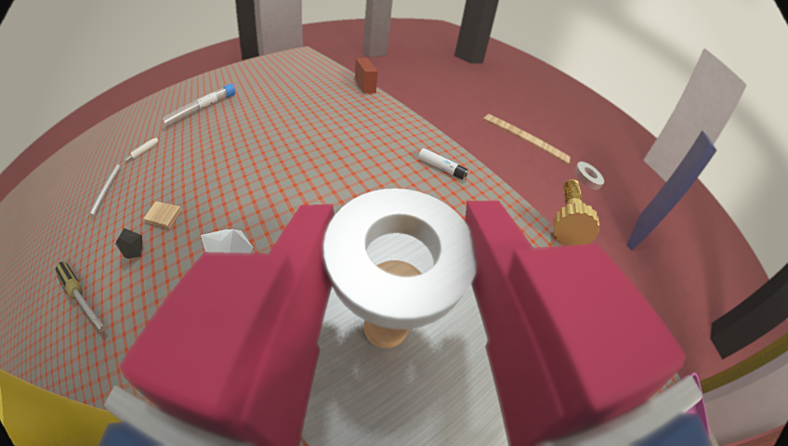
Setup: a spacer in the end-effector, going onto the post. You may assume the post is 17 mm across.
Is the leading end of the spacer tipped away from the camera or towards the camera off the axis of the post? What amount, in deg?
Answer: 0.0°
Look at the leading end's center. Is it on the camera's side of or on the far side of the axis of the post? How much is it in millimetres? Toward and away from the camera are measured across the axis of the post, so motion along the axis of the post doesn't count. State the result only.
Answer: 7 mm to the far side
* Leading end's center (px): (398,261)
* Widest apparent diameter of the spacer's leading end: 139 px
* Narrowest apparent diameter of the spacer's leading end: 119 px
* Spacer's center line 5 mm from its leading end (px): (401,251)
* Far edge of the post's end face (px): (401,263)
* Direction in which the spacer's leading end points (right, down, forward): [-0.10, 0.63, 0.77]
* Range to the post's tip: 7.2 cm
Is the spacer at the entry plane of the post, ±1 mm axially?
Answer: Yes
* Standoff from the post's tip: 0 mm
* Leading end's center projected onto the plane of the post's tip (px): (398,261)
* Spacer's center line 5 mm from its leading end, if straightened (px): (401,251)
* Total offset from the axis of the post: 7 mm
